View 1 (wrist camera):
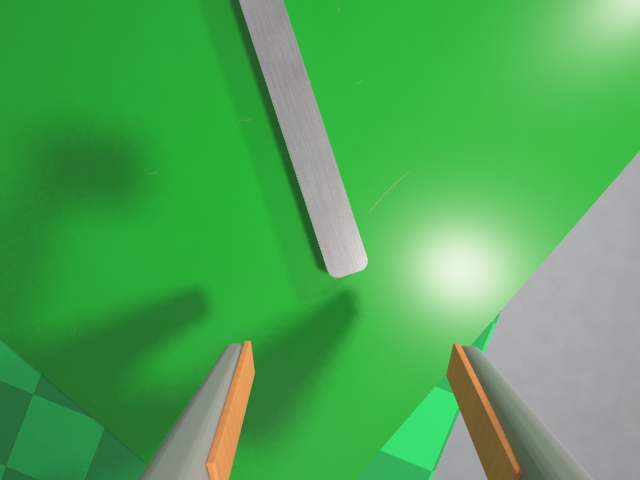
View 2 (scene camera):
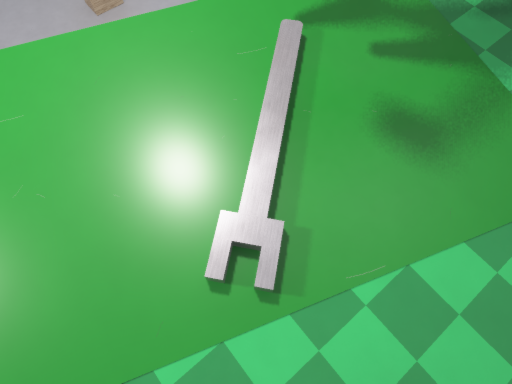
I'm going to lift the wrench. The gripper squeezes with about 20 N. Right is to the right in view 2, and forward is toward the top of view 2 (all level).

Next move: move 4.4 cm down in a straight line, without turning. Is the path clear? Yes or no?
Yes
